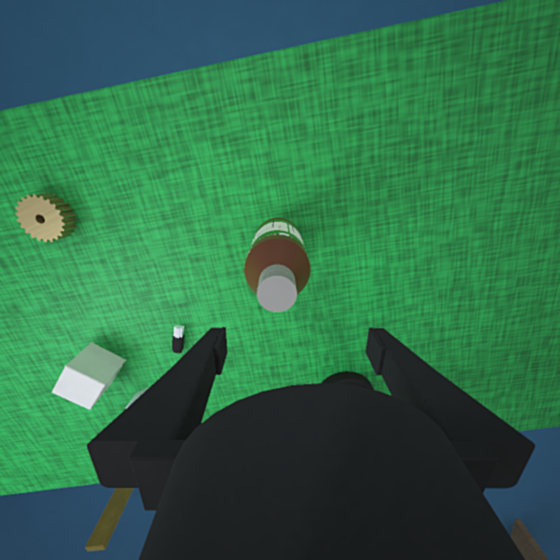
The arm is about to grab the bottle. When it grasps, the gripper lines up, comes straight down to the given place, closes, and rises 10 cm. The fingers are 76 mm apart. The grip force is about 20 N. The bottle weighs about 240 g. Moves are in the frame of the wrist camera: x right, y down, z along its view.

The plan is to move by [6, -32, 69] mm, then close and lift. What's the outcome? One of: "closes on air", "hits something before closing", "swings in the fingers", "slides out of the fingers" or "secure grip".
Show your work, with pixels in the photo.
Open fingertips: [251, 280] and [346, 280]
Their height above the table: 136 mm
Way in: clear.
The fingers overlap it by 28 mm from their tips.
Width at the pads: 33 mm
Once gripped, the pads press on it about 20° from head-on.
Weight: about 240 g
Center of mass: [277, 255], 1 mm horizontally from the middle of where it's gripped
The pads can hold that.
Answer: secure grip
